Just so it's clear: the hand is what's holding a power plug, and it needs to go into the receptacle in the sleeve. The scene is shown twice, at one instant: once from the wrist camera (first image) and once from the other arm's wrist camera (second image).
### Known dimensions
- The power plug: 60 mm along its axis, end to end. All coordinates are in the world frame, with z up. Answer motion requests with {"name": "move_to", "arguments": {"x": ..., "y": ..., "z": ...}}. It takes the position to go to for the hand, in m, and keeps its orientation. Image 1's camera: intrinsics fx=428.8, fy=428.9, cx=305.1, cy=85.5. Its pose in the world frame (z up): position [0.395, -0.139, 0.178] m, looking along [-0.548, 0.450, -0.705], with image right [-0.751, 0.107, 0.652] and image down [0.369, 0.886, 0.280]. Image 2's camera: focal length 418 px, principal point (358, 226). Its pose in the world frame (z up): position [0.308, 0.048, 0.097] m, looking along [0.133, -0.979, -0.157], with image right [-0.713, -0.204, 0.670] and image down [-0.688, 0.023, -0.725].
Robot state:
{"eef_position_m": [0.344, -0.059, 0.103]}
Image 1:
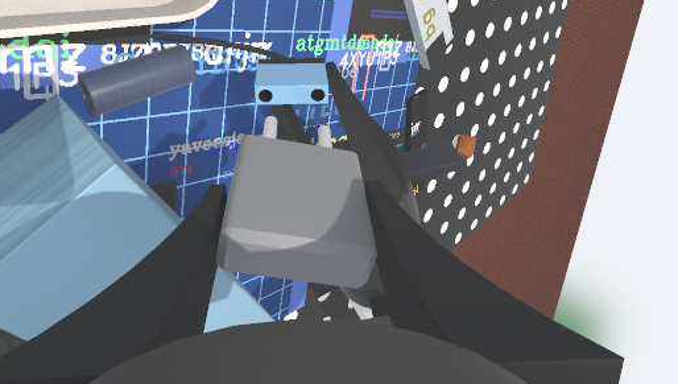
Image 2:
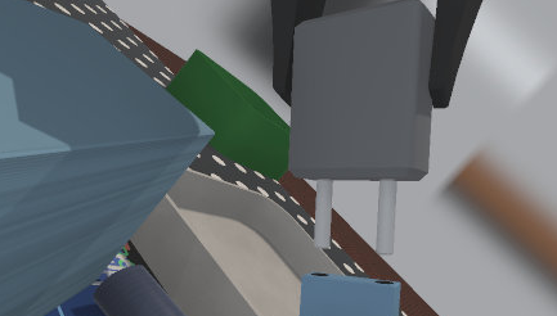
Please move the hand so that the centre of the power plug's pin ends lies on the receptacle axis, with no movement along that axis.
{"name": "move_to", "arguments": {"x": 0.345, "y": -0.067, "z": 0.102}}
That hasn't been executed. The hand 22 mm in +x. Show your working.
Now at [0.344, -0.059, 0.103]
Move by [0.022, 0.000, 0.000]
x: 0.344 + 0.022 = 0.366
y: -0.059 + 0.000 = -0.059
z: 0.103 + 0.000 = 0.103
Final answer: {"name": "move_to", "arguments": {"x": 0.366, "y": -0.059, "z": 0.103}}
